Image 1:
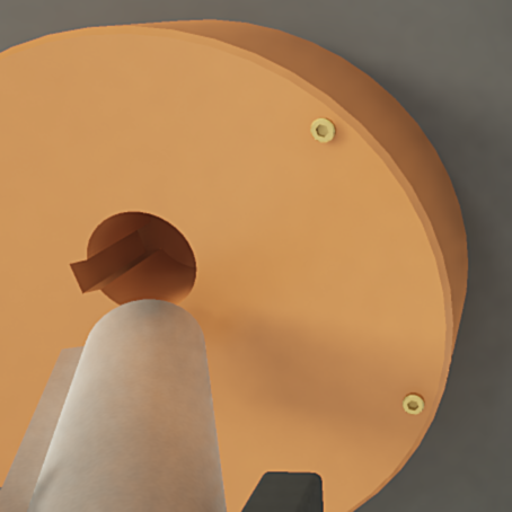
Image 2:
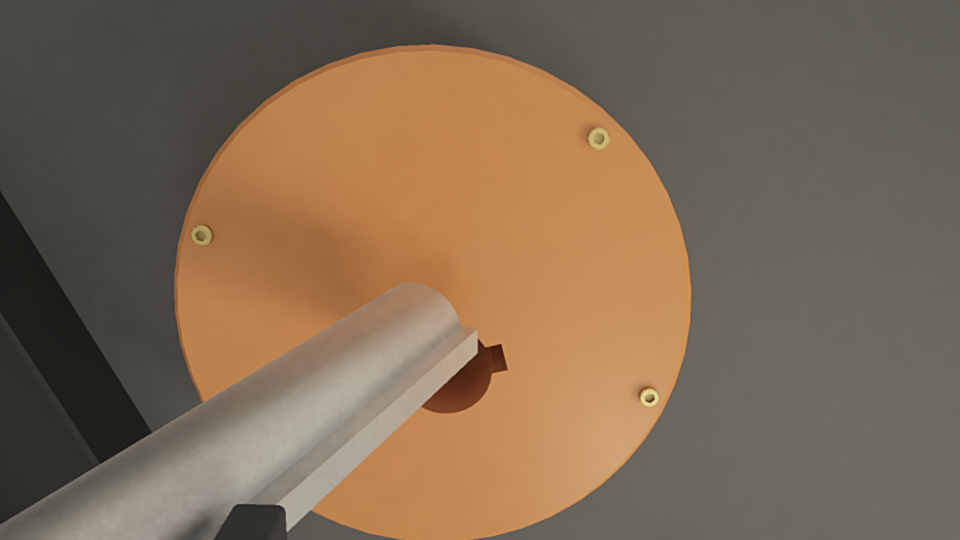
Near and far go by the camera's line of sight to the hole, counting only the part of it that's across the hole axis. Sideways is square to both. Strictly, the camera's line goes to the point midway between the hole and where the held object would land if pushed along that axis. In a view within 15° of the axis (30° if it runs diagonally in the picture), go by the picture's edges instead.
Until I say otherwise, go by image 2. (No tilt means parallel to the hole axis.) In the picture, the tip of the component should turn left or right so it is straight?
left
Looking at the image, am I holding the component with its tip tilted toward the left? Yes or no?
No
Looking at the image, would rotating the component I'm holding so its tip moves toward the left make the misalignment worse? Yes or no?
No
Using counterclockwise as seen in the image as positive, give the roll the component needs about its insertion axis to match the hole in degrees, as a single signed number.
15
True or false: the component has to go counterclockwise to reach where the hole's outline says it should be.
True.
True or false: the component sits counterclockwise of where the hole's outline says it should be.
False.
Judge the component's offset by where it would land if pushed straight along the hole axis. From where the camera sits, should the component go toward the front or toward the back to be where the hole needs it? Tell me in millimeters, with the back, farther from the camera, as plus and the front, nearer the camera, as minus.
+17.9 mm
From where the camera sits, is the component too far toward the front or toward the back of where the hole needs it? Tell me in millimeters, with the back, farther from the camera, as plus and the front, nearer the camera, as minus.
-17.9 mm
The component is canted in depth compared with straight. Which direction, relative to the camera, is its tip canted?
Toward the camera
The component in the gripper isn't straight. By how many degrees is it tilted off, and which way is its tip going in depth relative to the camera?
13°, tip toward the camera
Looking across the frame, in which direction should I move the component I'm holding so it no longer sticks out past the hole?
To the right.
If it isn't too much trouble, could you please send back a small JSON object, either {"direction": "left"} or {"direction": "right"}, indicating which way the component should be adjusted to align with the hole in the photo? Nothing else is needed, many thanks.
{"direction": "right"}
